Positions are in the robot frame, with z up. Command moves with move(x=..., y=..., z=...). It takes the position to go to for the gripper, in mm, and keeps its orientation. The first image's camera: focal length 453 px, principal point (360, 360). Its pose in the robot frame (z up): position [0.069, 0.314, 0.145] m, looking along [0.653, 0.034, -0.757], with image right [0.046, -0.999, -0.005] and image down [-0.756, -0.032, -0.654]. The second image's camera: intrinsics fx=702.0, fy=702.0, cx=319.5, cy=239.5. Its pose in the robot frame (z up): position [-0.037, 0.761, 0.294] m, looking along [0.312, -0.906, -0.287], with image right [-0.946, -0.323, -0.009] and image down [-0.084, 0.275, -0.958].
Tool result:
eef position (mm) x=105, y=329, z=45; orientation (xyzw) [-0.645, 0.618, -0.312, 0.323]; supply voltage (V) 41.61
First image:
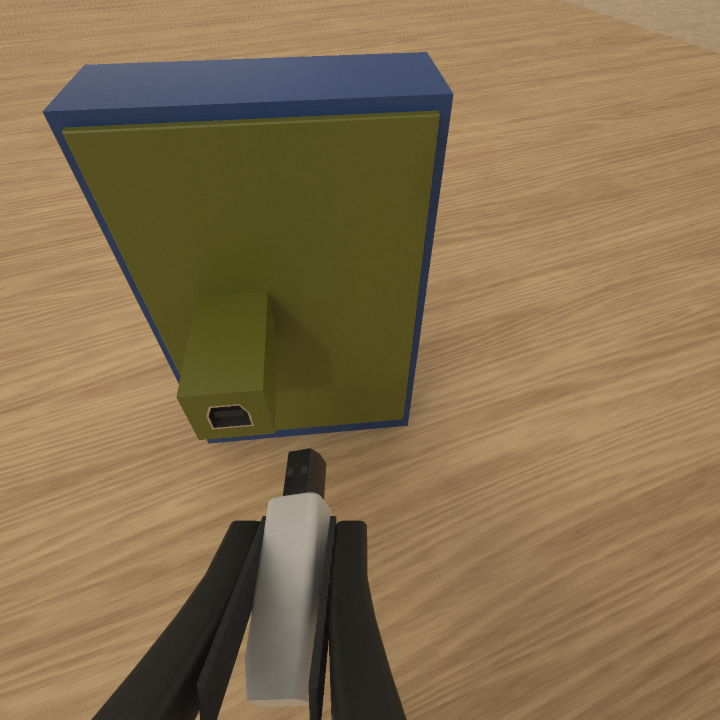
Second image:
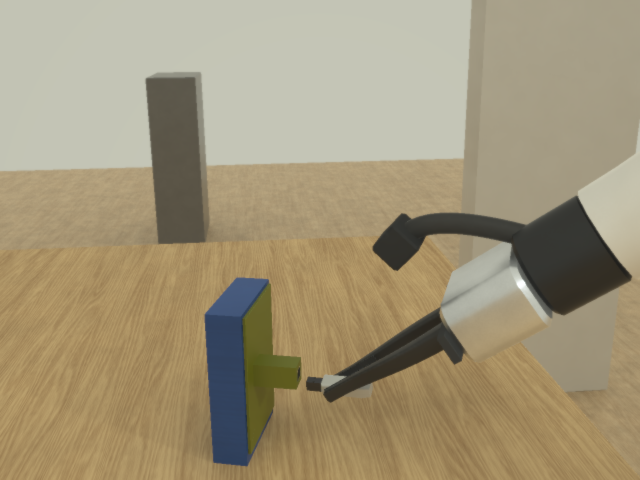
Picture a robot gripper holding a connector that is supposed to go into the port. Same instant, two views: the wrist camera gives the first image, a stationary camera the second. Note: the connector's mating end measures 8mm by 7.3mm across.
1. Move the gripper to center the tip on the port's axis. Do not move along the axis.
move(x=103, y=344, z=60)
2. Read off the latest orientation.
[-0.645, 0.618, -0.312, 0.323]
